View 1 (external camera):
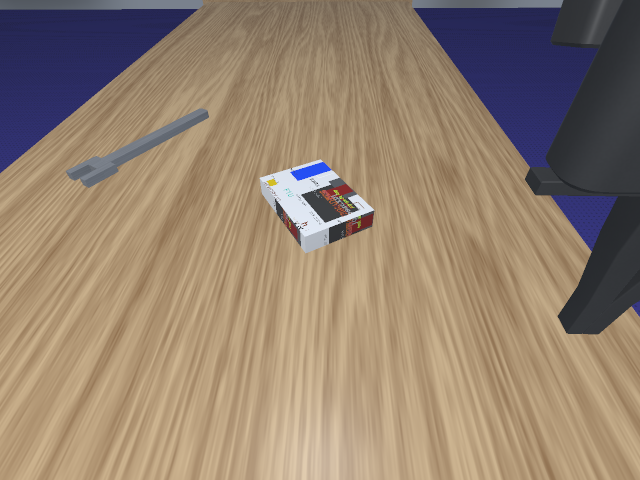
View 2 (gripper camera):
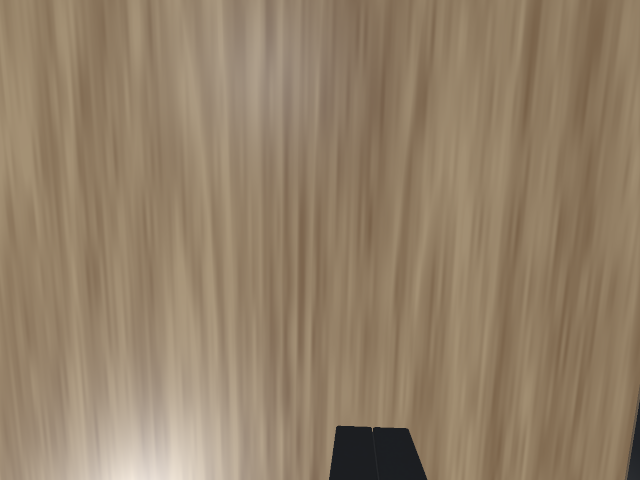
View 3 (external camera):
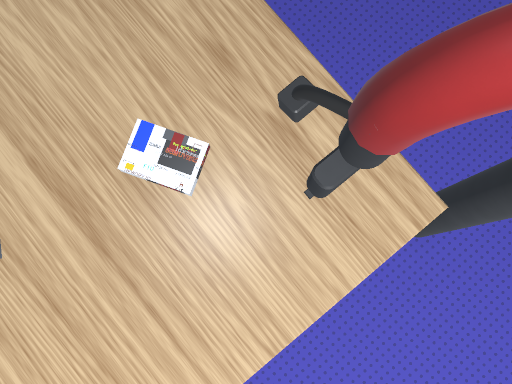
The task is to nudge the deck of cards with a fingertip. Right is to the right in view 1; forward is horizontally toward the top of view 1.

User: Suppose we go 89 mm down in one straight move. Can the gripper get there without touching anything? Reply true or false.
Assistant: false
